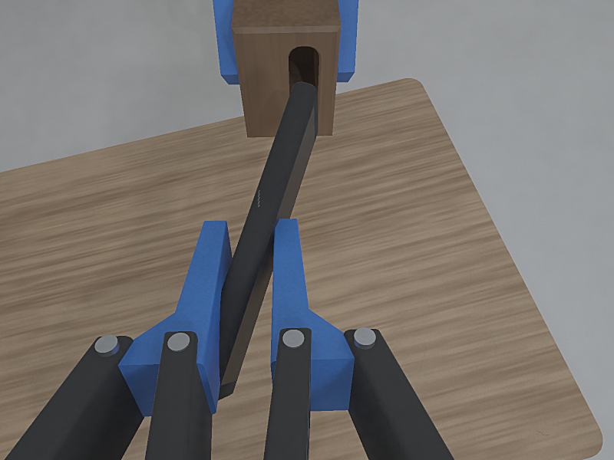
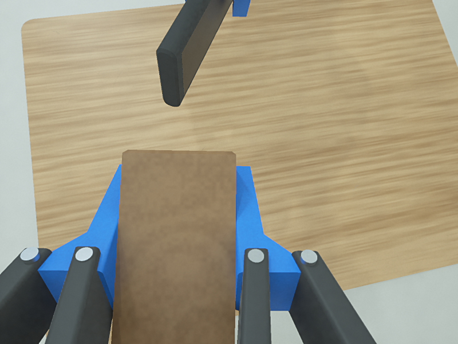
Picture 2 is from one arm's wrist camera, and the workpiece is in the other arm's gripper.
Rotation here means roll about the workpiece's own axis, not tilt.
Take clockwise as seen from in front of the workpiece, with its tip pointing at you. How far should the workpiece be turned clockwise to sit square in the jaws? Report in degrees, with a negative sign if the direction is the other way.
-3
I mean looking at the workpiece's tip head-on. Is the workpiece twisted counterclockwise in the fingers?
no
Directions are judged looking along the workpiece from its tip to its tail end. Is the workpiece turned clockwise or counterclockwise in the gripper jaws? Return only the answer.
clockwise
